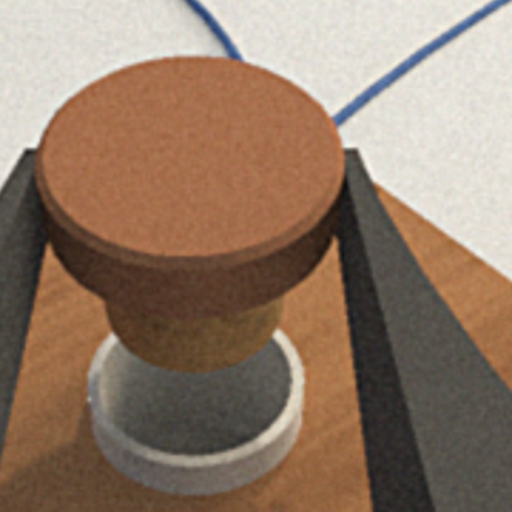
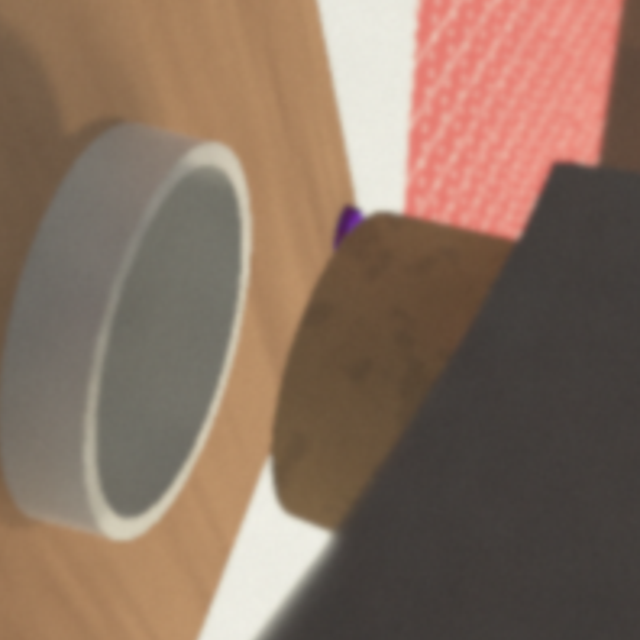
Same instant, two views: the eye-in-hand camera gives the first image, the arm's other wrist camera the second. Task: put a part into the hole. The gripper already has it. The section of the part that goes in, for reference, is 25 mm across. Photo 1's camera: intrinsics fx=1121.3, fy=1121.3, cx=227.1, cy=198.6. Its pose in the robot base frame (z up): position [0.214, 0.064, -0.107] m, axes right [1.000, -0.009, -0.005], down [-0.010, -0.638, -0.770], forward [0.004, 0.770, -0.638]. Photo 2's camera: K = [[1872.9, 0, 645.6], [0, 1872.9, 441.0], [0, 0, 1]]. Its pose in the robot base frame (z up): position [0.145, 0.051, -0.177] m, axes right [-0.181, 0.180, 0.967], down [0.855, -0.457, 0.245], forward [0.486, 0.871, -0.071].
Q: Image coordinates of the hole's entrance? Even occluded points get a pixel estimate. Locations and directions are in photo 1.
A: (195, 377)
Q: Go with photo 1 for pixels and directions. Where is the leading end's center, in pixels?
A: (194, 299)
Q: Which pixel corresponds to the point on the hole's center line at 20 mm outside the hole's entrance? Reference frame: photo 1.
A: (191, 268)
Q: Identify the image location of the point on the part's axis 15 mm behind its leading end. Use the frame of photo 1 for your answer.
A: (192, 220)
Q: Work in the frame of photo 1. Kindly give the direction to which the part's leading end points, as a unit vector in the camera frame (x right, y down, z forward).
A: [0.00, 0.70, 0.72]
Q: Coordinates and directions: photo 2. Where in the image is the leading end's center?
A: (344, 365)
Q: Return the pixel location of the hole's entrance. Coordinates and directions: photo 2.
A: (174, 343)
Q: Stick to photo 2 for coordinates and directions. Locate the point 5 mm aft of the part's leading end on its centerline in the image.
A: (407, 385)
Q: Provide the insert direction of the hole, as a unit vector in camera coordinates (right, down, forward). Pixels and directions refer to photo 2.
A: [-0.97, -0.25, 0.07]
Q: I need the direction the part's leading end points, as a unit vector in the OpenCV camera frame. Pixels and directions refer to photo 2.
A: [-0.94, -0.30, 0.16]
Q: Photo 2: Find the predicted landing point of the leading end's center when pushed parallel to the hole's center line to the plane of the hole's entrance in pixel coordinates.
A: (191, 326)
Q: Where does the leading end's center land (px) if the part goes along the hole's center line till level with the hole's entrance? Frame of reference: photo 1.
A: (196, 359)
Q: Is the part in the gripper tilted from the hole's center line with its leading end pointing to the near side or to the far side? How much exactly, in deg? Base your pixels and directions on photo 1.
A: 6 degrees to the far side
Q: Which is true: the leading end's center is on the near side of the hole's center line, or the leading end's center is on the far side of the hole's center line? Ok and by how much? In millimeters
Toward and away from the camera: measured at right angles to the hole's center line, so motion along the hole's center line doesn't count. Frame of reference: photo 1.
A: 3.2 mm to the far side
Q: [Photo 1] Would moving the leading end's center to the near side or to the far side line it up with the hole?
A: near side
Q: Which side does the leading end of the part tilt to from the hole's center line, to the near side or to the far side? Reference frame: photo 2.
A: far side
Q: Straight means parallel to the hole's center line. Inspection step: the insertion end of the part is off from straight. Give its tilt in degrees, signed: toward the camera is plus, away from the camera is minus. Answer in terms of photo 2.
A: -5°
